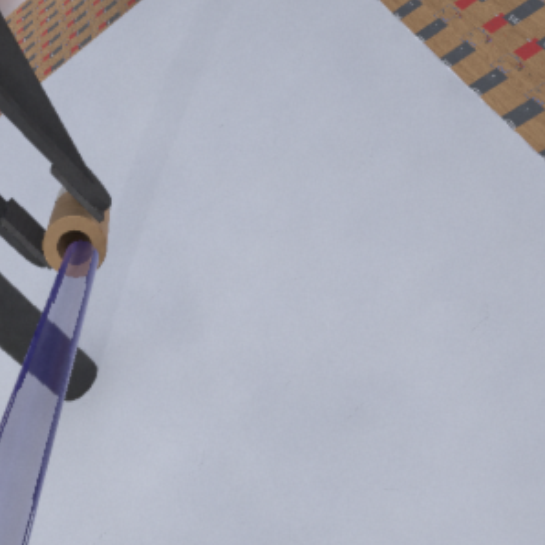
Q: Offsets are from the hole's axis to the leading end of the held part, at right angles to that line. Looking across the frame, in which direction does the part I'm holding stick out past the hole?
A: To the right.

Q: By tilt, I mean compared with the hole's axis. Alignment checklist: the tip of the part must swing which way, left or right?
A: left

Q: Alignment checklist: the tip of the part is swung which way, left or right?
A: right

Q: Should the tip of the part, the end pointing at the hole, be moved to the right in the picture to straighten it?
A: No

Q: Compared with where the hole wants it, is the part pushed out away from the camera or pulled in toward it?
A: Pulled in

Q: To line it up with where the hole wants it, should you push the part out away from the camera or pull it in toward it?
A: Push out
